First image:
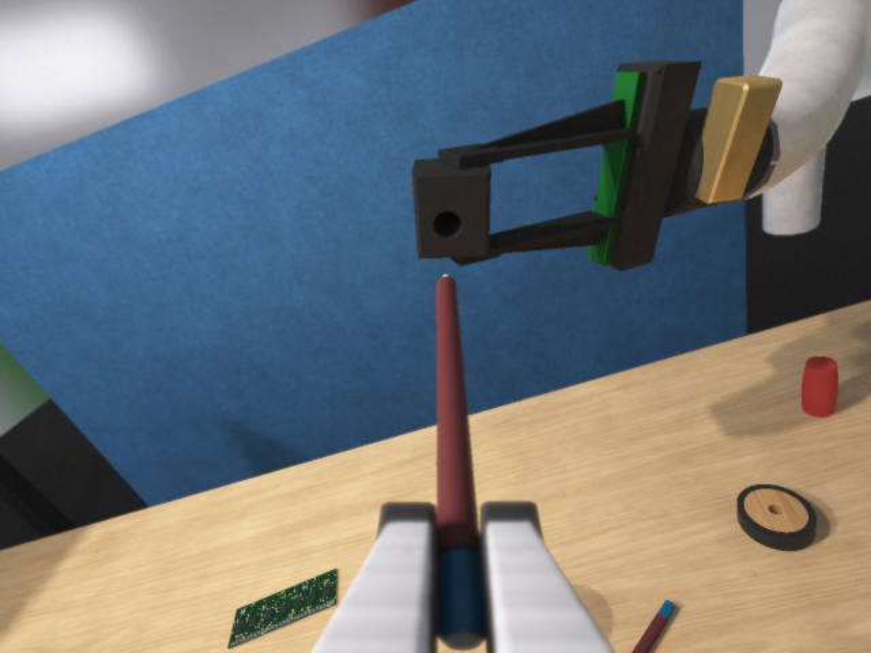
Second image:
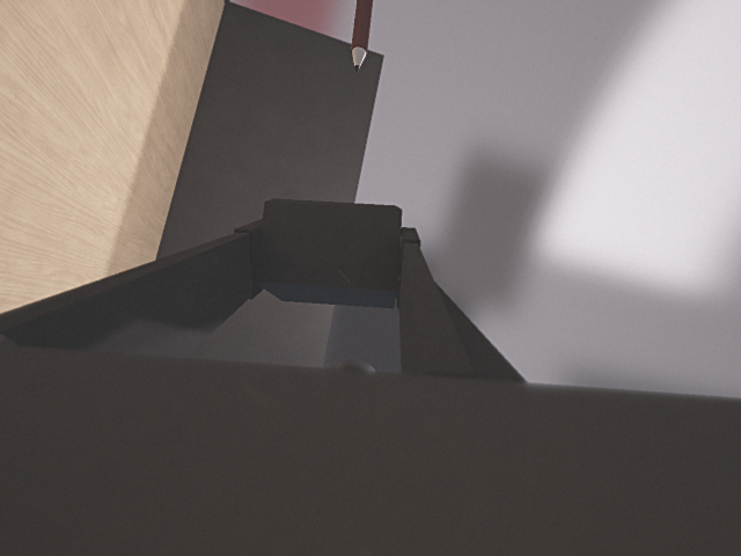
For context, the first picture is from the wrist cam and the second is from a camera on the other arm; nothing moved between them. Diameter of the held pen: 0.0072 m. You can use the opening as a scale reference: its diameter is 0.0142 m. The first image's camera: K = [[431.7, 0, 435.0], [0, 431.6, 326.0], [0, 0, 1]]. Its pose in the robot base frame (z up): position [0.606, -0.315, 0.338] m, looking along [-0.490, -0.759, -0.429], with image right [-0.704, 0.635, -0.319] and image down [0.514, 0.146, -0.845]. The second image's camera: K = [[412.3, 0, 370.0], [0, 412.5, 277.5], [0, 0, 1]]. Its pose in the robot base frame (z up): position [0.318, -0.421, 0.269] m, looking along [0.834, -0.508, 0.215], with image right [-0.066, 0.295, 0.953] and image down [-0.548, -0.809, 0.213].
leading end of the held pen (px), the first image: (445, 274)
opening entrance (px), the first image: (447, 224)
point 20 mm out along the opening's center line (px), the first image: (447, 239)
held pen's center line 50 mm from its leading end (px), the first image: (449, 348)
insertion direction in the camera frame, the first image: [0.02, -0.55, 0.84]
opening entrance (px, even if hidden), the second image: (330, 221)
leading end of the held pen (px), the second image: (356, 71)
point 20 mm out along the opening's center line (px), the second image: (335, 174)
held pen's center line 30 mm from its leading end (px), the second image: (363, 11)
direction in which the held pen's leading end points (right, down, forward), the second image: [-0.10, 0.98, -0.19]
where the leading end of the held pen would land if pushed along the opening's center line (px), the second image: (343, 222)
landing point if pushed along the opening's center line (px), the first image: (446, 215)
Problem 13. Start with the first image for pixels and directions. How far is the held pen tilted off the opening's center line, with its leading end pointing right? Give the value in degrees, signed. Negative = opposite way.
-1
